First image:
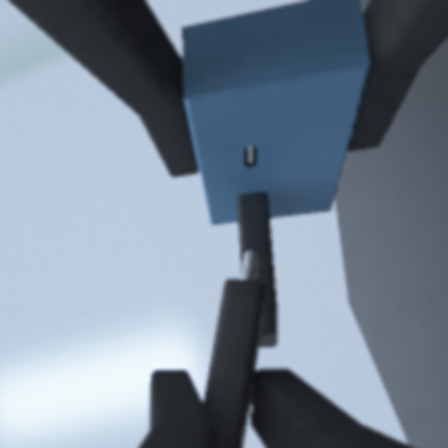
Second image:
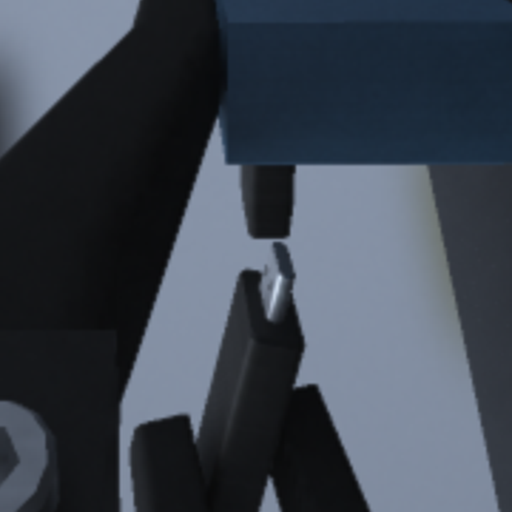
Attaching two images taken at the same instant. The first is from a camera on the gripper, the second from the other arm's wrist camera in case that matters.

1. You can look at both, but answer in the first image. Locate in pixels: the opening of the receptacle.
(250, 157)
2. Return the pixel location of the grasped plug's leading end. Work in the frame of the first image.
(251, 259)
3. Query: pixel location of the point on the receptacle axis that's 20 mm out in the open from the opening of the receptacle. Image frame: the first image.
(257, 244)
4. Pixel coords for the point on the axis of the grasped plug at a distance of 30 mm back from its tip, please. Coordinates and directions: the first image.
(227, 407)
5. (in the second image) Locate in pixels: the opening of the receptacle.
(294, 78)
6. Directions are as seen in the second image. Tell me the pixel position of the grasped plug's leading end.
(283, 258)
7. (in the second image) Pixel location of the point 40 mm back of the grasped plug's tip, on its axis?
(217, 504)
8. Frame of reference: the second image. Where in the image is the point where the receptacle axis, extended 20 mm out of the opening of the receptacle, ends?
(289, 212)
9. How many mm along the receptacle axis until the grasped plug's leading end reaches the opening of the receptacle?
24.6 mm
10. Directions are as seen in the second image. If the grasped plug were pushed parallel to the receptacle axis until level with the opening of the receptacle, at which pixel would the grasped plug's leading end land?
(289, 89)
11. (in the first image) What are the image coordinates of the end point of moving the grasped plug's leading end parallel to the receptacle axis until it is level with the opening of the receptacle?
(243, 149)
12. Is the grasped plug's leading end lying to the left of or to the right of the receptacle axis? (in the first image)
Left
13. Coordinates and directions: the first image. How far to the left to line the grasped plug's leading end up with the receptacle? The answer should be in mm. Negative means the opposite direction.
-1.3
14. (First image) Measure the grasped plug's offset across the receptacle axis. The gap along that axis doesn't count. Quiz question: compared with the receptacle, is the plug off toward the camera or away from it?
Toward it
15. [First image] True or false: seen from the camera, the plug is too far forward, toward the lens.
True
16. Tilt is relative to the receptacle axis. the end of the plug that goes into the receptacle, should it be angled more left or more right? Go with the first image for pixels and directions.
left
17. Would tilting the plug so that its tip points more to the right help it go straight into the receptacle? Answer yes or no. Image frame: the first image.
no
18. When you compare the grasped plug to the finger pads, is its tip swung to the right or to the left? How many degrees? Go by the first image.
Right, 12 deg
